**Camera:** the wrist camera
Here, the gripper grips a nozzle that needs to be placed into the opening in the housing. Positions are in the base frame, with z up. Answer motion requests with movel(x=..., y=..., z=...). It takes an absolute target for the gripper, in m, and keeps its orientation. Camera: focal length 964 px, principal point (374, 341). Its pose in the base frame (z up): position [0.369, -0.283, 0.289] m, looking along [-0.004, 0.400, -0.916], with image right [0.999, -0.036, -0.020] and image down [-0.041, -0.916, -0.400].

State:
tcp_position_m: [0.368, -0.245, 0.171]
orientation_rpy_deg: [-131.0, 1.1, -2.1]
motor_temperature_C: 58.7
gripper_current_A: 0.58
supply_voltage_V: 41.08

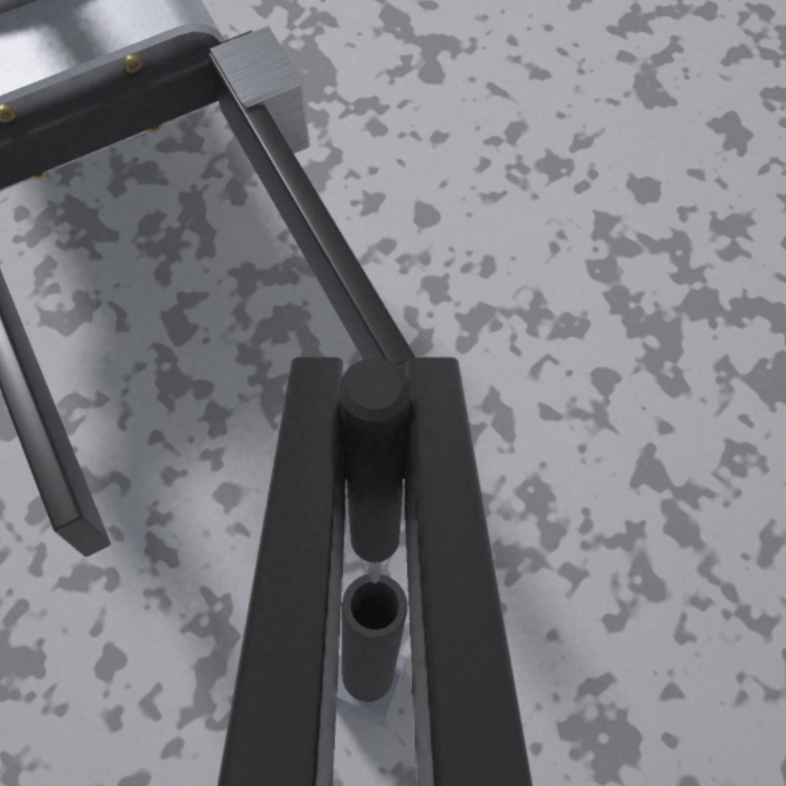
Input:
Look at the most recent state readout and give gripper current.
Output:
0.58 A

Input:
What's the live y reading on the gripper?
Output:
-0.245 m

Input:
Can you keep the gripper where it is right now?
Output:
movel(x=0.368, y=-0.245, z=0.171)

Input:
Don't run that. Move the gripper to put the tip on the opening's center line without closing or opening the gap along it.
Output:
movel(x=0.369, y=-0.244, z=0.171)
